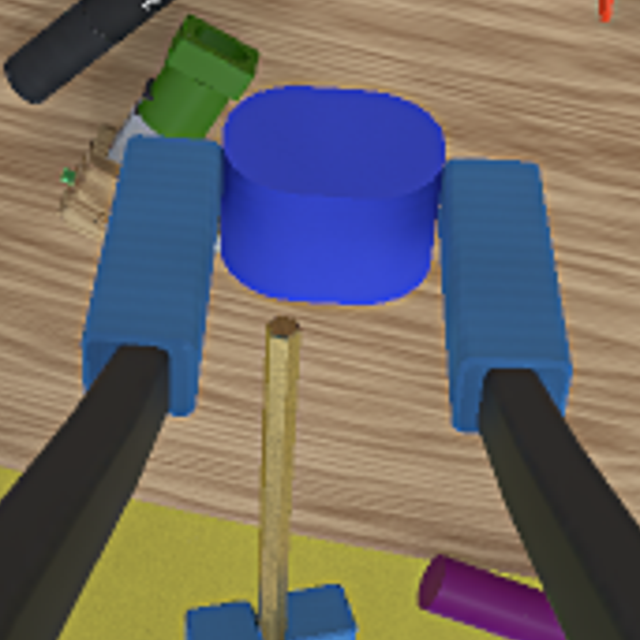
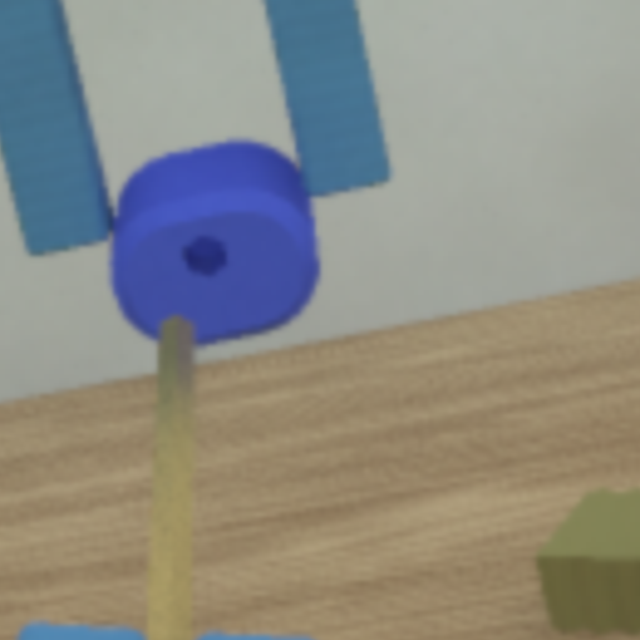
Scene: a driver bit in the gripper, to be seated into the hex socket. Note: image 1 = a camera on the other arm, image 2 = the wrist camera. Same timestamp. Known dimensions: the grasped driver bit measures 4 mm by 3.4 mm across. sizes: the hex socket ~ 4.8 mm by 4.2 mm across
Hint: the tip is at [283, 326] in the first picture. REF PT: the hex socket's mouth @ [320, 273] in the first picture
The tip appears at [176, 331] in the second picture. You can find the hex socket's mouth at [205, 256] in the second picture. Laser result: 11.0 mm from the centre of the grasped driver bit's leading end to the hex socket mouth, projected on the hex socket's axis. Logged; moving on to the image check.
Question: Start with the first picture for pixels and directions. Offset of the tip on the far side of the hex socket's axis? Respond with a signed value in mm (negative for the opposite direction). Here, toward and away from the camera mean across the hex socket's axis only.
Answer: 3
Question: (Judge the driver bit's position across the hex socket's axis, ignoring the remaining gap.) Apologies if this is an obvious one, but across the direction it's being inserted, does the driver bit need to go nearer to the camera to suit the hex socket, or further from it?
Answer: nearer
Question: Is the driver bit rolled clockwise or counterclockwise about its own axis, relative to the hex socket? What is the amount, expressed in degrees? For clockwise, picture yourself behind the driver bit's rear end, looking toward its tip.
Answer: Can't tell exactly from this view: somewhere between 23° clockwise and 10° counterclockwise. A closer look or another angle would help.
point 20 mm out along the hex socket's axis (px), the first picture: [311, 400]
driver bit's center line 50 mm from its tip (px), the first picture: [272, 585]
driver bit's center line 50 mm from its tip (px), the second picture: [169, 607]
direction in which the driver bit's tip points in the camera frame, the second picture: [-0.07, -0.42, 0.91]
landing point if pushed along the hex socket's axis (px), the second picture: [178, 285]
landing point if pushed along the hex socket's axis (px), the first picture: [287, 253]
